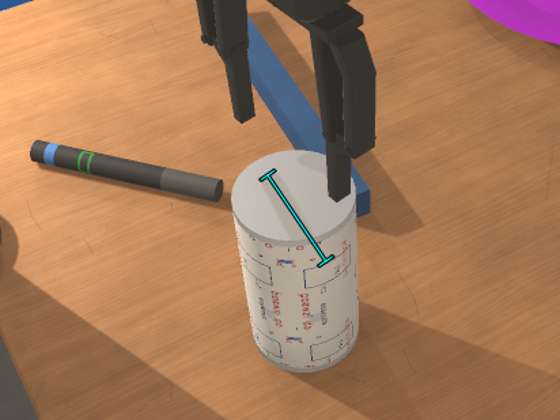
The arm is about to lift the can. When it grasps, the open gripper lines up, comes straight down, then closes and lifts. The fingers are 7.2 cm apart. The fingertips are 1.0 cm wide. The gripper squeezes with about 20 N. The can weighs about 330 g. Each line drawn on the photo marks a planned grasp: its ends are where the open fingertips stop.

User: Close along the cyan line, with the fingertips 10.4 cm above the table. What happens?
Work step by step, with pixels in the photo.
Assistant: Open fingertips: (267, 175) and (325, 261)
Way in: clear.
The fingers overlap it by 1.8 cm from their tips.
Width at the pads: 6.5 cm
Once gripped, the pads press on it head-on.
Weight: about 330 g
Center of mass: (300, 265), 0.0 cm horizontally from the middle of where it's gripped
The pads can hold that.
Answer: It's held firmly, and lifts cleanly.
